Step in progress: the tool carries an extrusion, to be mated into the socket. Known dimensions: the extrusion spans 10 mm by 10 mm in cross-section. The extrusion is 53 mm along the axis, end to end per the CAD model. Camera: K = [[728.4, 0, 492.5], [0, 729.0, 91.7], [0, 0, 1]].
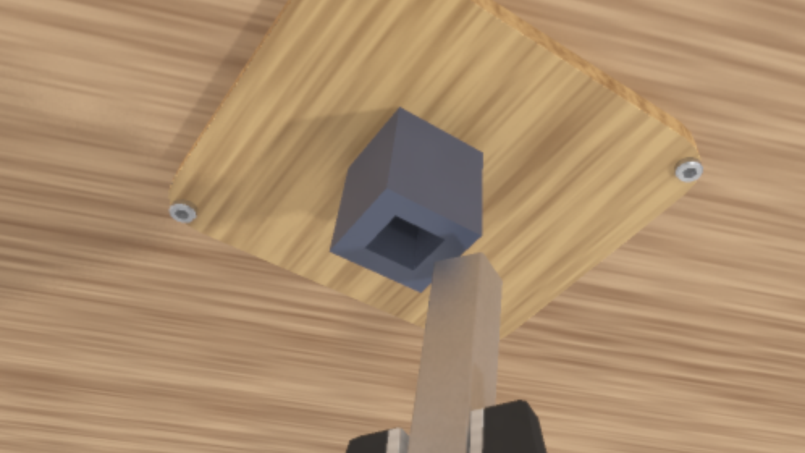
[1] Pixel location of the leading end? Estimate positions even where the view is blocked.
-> (468, 272)
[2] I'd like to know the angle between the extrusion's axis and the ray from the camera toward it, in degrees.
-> 55
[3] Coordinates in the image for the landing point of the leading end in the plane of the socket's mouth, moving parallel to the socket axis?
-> (469, 252)
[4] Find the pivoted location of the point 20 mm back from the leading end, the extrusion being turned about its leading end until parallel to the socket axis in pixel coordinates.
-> (465, 370)
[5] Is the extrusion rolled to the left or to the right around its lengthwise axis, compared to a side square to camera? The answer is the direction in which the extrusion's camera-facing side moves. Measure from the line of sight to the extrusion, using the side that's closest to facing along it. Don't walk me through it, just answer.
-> Left
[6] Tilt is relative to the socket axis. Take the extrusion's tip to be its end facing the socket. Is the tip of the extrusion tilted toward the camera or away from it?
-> toward
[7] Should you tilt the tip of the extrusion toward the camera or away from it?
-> away
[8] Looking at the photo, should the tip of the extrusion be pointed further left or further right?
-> It should be pointed further left.
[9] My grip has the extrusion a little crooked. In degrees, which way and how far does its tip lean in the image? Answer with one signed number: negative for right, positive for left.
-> -3°
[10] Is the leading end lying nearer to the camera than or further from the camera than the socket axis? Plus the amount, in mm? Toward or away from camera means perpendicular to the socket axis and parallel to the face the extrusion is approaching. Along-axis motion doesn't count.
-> 1 mm further
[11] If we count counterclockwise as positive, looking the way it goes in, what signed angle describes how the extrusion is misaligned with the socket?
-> -31°
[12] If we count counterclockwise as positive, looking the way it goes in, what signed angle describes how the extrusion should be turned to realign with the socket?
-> 31°
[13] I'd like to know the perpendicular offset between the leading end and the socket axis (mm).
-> 12
